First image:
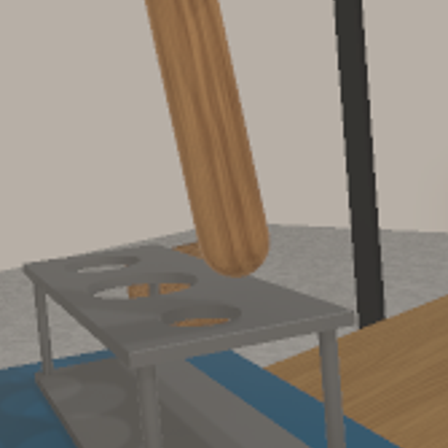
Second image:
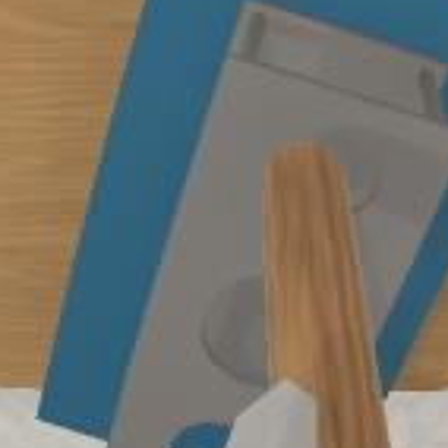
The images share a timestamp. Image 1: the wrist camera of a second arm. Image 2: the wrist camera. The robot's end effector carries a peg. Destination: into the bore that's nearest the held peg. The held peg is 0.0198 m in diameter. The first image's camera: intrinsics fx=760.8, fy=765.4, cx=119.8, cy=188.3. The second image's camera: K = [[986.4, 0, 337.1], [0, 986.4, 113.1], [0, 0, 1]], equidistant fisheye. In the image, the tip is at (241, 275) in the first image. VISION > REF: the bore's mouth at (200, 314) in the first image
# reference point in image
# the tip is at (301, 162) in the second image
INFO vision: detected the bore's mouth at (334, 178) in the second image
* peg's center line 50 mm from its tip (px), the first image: (203, 100)
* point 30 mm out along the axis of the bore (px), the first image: (190, 210)
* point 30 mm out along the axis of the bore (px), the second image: (333, 237)
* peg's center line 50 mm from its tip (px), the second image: (314, 291)
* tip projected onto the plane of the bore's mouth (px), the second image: (302, 143)
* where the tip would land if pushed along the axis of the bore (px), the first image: (244, 313)

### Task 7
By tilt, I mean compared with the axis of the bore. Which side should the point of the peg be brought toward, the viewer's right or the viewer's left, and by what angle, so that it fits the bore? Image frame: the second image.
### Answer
The viewer's right, 5.0°

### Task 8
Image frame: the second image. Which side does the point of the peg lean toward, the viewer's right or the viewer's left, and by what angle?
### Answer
The viewer's left, 5.0°

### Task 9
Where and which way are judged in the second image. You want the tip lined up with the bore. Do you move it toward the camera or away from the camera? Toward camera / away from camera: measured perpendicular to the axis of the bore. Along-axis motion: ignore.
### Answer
away

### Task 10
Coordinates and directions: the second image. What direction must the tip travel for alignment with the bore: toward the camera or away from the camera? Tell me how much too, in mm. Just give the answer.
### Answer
away, 9.6 mm

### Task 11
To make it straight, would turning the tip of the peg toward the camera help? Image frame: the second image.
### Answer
No

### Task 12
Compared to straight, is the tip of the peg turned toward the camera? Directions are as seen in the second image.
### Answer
Yes

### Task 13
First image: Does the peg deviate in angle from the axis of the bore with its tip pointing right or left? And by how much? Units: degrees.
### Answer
right, 7.1°

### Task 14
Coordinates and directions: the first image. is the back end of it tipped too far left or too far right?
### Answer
left
